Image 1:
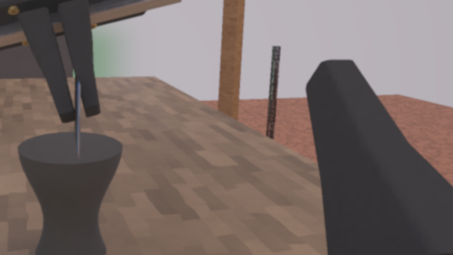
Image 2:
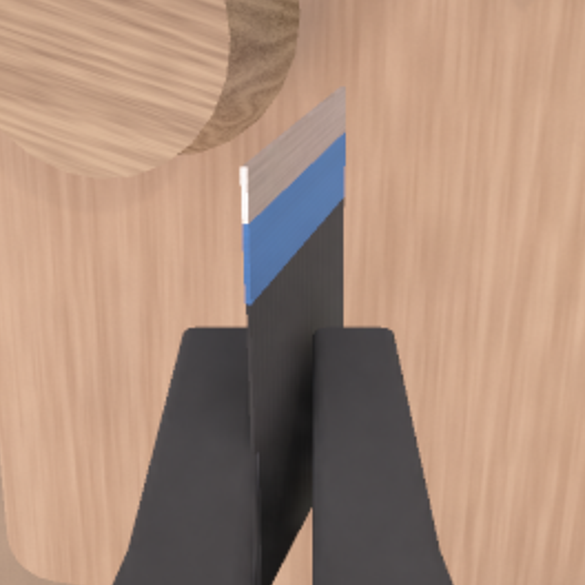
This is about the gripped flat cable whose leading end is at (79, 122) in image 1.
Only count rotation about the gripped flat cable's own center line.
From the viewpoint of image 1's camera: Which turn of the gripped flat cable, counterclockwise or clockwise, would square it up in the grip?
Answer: Counterclockwise
